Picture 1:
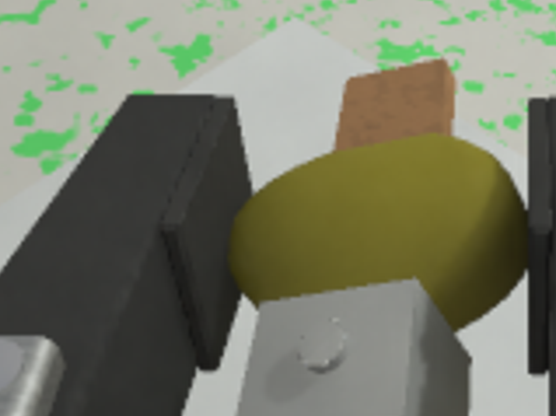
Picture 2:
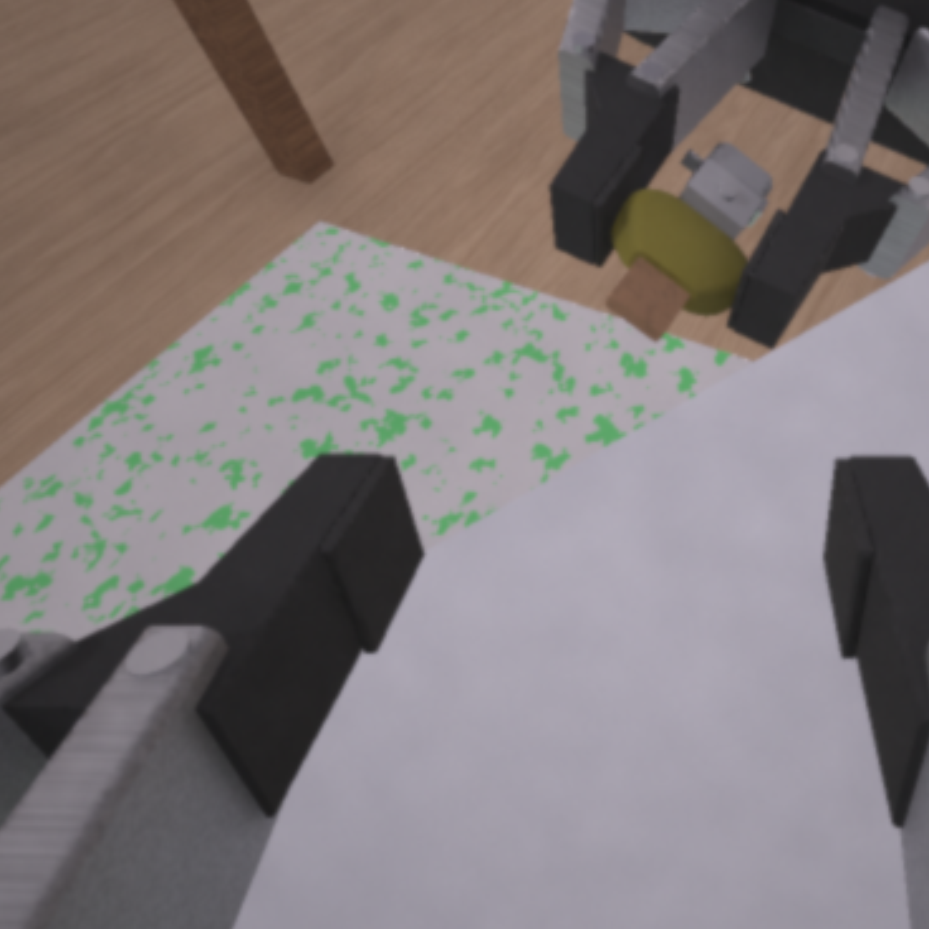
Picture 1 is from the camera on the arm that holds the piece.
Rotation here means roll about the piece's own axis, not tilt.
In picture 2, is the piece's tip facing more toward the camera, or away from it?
toward
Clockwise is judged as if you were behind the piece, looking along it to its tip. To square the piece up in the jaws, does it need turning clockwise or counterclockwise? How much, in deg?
clockwise, 17 deg
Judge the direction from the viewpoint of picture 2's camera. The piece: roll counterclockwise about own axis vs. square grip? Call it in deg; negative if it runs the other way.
-17
